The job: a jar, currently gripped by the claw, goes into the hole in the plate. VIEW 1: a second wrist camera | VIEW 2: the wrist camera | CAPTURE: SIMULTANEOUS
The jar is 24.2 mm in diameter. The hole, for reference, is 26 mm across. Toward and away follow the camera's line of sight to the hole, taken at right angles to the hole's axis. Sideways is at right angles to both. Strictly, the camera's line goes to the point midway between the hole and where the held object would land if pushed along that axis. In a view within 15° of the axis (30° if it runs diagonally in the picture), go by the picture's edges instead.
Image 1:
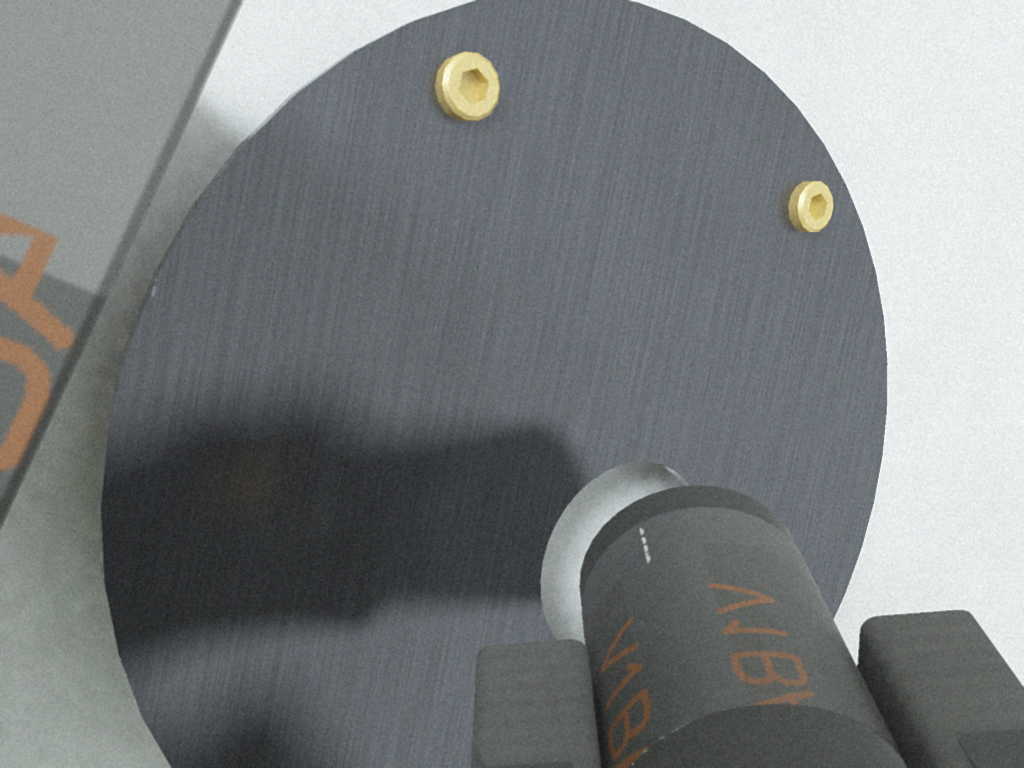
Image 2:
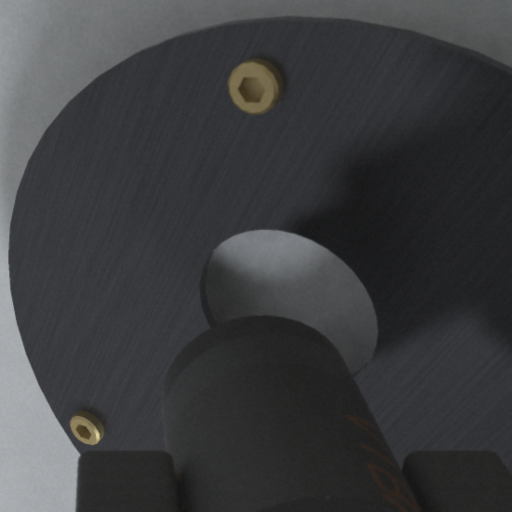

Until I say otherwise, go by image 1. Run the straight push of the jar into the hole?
No. Swing the jar's tail end 27 degrees up in the image and 21 degrees away from the camera, pivoting on its leading end. Move the jar 0.23 cm down in the image and 0.34 cm away from the camera. Then guide it straight in.

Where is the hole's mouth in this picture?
[627, 563]

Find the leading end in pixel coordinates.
[686, 570]

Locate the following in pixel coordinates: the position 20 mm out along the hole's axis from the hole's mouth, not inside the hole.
[745, 623]

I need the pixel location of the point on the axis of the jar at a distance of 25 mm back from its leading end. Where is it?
[734, 737]

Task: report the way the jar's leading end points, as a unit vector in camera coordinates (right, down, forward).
[0.00, -0.40, 0.92]

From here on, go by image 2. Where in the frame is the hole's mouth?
[283, 312]

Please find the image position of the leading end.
[252, 389]

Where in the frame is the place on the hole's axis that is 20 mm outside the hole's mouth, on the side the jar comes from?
[221, 398]

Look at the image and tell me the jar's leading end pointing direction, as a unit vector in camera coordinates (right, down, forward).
[0.00, -0.40, 0.92]

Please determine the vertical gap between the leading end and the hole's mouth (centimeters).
1.25 cm

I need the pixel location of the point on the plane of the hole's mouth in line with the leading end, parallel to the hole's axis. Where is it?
[288, 337]

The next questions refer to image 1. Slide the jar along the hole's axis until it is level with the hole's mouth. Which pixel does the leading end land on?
[617, 537]

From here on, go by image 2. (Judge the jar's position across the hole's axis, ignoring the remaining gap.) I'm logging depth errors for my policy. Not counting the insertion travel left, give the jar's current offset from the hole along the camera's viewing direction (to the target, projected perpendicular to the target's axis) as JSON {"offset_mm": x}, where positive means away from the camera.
{"offset_mm": 3.2}
